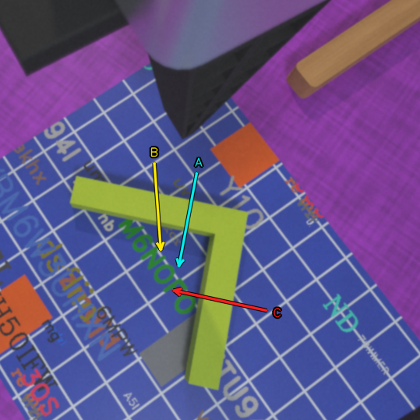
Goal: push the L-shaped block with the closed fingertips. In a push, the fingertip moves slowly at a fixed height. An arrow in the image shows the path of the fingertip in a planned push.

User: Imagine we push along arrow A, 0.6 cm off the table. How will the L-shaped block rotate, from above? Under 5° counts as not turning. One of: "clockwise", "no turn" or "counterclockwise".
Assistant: no turn
